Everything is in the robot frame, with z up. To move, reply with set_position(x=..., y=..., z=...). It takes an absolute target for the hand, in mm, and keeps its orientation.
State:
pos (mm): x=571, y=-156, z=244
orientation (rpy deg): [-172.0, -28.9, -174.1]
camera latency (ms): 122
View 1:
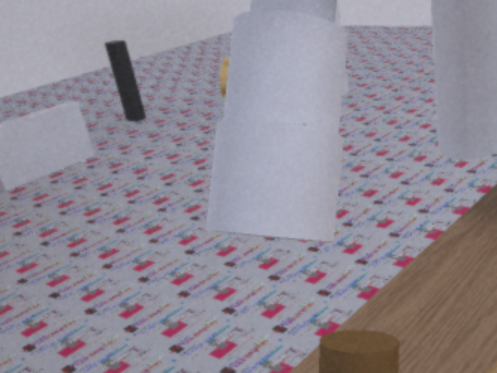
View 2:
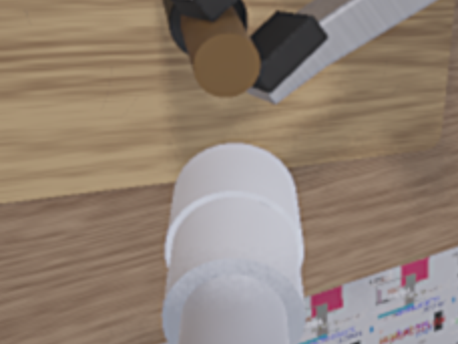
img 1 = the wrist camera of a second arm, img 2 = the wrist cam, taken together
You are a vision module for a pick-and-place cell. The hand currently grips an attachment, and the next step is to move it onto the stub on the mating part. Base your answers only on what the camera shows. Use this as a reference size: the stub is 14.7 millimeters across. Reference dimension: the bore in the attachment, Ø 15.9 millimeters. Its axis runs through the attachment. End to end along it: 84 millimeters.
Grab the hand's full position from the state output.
x=571, y=-156, z=244
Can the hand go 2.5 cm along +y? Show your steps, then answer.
Now at x=571, y=-156, z=244
Move by x=0, y=25, z=0
x: 571 + 0 = 571
y: -156 + 25 = -131
z: 244 + 0 = 244
Final answer: set_position(x=571, y=-131, z=244)
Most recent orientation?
[-172.0, -28.9, -174.1]
